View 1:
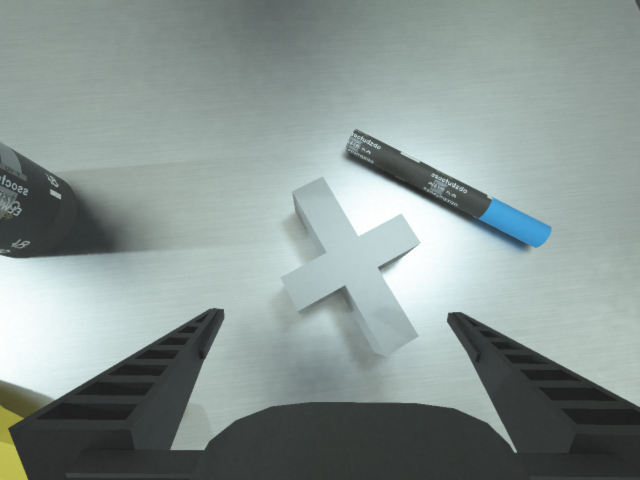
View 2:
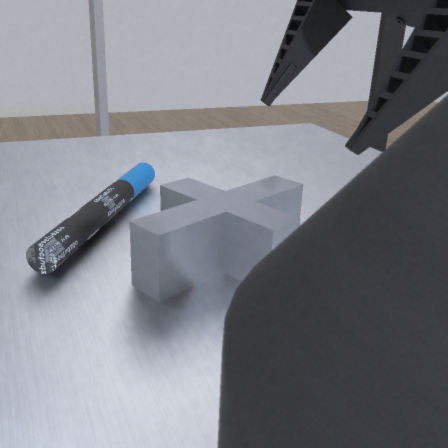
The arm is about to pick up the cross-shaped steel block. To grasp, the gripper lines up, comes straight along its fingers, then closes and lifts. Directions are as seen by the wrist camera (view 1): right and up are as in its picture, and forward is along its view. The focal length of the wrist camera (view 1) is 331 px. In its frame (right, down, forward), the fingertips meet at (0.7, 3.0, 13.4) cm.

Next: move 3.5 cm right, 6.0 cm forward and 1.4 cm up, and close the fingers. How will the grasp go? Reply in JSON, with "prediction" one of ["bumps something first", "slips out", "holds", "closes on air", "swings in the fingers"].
{"prediction": "bumps something first"}
